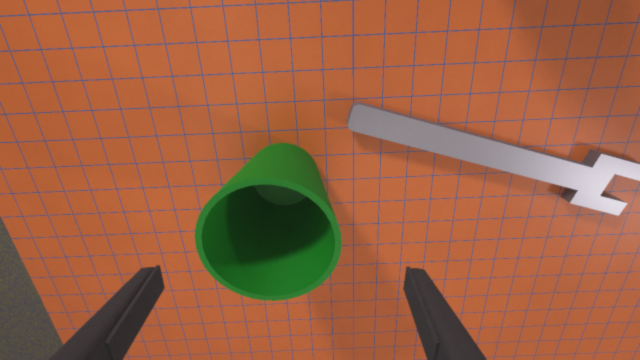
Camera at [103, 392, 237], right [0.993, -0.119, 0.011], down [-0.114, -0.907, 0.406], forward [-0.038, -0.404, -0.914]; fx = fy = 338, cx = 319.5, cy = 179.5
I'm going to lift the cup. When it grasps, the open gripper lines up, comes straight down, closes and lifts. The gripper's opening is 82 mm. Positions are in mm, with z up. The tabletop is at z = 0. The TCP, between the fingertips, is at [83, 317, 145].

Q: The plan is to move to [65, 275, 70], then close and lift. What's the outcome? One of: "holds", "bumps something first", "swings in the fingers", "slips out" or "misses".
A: holds

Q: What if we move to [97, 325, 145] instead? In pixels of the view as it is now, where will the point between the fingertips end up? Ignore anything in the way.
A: [324, 253]

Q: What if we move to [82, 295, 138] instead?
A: [291, 309]

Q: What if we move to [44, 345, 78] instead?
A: [208, 149]

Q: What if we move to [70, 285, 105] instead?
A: [275, 276]

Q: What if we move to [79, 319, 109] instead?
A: [281, 219]

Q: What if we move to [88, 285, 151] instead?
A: [312, 356]

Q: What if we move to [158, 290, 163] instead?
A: [530, 356]
